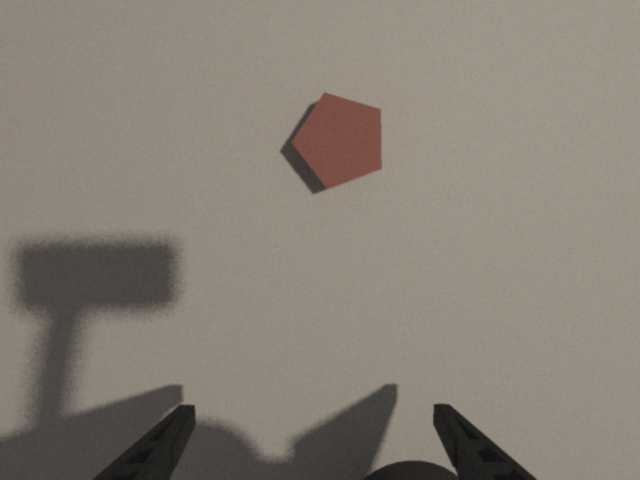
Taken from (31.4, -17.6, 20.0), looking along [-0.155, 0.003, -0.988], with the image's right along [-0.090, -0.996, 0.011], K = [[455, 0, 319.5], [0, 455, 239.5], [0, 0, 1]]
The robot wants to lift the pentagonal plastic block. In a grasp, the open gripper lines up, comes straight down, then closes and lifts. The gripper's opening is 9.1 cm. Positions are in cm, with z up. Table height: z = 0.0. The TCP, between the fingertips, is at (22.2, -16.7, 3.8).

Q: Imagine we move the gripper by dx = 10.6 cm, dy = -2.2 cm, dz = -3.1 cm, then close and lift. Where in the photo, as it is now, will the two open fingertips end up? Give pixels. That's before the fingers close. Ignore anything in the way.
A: (232, 132) and (452, 133)

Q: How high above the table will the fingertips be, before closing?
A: 0.7 cm

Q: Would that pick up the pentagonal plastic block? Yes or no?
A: Yes

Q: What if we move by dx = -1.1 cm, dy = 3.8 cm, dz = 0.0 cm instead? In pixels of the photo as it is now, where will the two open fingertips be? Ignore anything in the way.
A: (102, 449) and (338, 448)

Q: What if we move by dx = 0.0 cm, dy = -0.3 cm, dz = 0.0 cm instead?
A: (203, 413) and (440, 413)
